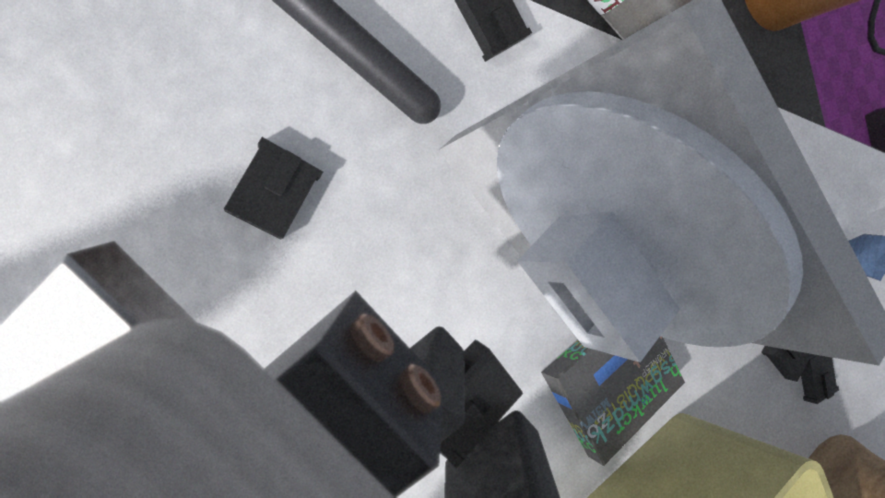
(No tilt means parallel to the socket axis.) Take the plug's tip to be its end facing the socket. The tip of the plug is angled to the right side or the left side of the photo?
It is angled to the right side.
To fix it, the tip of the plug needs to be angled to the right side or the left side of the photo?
It needs to be angled to the left side.
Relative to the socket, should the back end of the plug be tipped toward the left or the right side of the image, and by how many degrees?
Toward the right side, 2 degrees
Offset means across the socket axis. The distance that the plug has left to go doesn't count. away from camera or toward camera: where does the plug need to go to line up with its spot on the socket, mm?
toward camera, 1.4 mm
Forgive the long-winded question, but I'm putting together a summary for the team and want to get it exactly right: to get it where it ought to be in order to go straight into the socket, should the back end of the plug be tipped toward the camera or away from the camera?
Toward
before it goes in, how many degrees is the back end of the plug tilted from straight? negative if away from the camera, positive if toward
-3°
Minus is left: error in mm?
-4.2 mm
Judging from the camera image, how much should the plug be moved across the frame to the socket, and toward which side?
4.2 mm toward the right
